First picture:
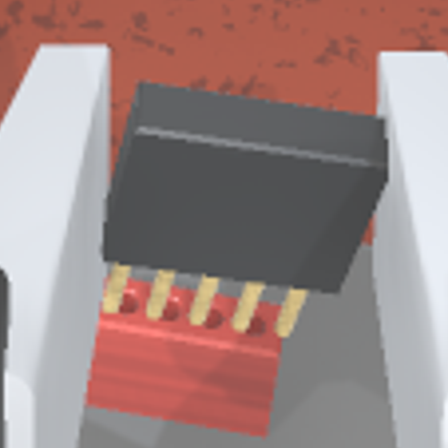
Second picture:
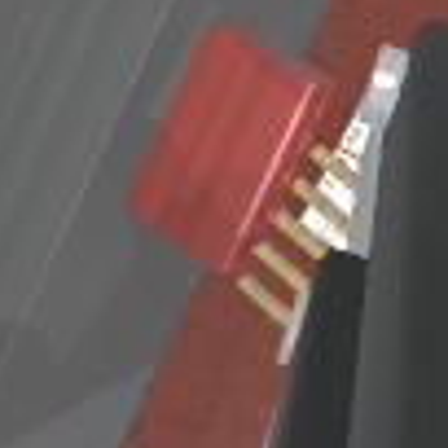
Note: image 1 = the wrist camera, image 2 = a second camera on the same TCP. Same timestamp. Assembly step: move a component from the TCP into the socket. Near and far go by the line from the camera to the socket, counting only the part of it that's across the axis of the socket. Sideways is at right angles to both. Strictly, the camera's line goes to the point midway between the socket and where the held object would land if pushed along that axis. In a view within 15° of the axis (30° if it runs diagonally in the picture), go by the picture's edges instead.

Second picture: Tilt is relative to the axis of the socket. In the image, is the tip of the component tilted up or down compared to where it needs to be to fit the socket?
up
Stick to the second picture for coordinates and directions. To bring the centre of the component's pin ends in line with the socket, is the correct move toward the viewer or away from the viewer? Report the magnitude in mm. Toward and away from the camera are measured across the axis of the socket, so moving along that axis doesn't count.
0.8 mm away
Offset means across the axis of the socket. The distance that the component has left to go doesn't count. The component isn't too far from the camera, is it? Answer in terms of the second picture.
No, it isn't.
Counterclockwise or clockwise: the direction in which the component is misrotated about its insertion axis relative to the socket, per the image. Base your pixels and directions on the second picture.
counterclockwise
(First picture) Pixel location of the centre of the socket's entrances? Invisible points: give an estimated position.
(169, 308)
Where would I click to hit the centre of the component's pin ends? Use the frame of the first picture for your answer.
(197, 317)
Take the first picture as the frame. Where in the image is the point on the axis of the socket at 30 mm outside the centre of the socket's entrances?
(193, 65)
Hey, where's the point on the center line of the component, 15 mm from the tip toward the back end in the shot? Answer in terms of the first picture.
(234, 209)
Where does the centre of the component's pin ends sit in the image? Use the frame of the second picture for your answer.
(278, 215)
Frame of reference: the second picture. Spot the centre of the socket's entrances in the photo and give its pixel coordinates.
(281, 178)
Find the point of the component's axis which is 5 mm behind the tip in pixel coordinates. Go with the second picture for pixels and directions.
(320, 251)
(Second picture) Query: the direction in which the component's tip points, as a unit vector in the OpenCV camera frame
[-0.74, -0.53, 0.42]
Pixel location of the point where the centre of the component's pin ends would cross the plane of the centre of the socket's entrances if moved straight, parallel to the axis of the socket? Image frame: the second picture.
(260, 204)
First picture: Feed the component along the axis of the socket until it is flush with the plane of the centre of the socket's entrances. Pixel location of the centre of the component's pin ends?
(195, 332)
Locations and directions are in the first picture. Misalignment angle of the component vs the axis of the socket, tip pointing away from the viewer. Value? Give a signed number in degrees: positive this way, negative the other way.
1
